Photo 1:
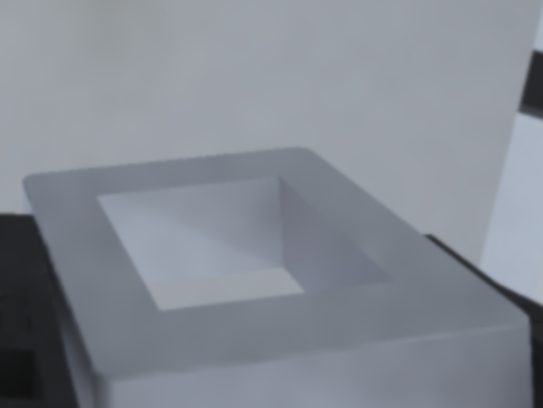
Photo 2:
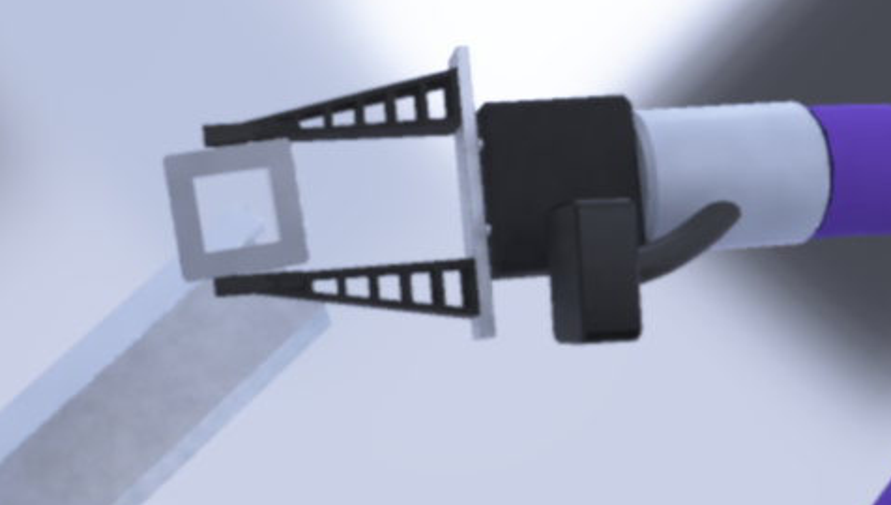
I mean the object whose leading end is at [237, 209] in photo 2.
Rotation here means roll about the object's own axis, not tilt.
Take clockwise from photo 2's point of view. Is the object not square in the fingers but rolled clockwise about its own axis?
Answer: No
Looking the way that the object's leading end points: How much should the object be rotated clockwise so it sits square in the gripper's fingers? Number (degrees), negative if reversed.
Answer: -6
